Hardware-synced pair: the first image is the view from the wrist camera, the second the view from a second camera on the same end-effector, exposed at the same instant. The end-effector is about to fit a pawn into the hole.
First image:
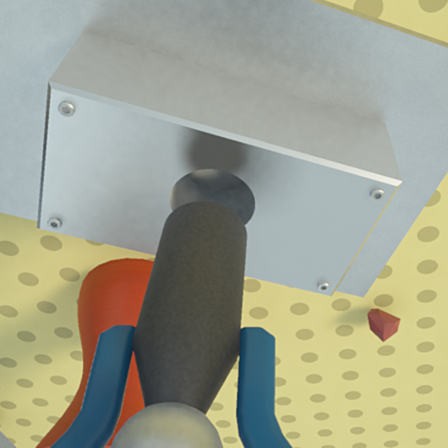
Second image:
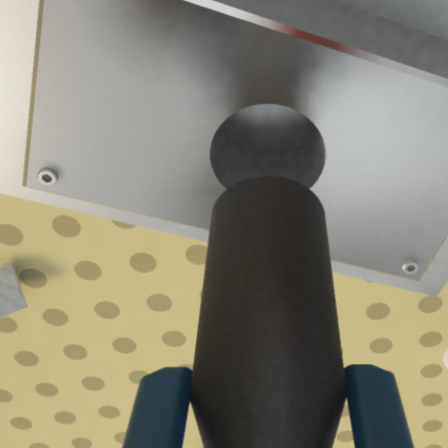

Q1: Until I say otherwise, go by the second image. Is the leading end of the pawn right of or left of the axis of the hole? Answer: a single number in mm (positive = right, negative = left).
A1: +0.1
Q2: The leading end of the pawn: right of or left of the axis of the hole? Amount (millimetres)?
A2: 0.1 mm right
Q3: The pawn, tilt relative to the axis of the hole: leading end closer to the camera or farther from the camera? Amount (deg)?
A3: 4.3° closer
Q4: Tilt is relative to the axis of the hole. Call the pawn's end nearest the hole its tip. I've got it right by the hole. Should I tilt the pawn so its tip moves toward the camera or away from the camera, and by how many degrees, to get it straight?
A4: Tip away from the camera, 4.3°
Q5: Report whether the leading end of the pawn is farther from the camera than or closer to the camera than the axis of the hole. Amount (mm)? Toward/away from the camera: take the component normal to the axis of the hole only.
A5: 3.8 mm farther
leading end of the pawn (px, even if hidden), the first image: (205, 234)
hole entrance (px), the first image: (212, 203)
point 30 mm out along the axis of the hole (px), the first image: (201, 280)
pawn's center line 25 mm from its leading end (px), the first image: (193, 303)
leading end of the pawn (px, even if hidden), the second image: (268, 219)
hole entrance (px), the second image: (268, 157)
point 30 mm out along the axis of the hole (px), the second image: (268, 247)
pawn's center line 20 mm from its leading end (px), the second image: (268, 300)
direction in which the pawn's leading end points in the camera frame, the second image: [-0.03, -0.62, 0.78]
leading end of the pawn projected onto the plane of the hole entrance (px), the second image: (268, 172)
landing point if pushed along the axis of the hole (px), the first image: (211, 193)
